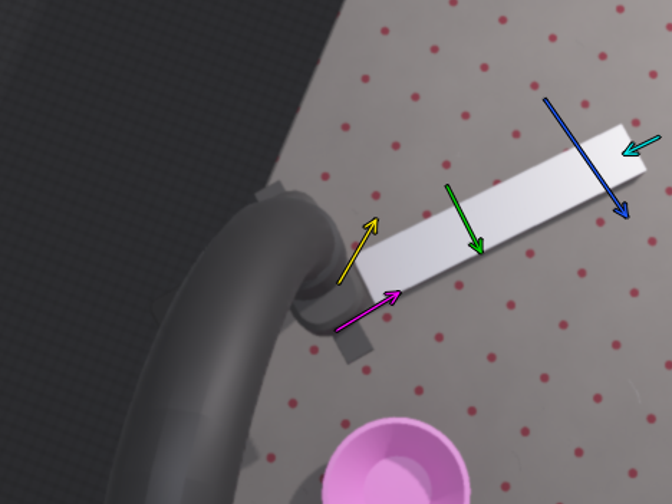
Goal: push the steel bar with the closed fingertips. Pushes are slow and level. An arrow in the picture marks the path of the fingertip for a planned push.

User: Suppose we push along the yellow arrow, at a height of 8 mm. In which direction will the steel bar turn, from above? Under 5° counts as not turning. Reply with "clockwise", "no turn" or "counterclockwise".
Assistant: clockwise
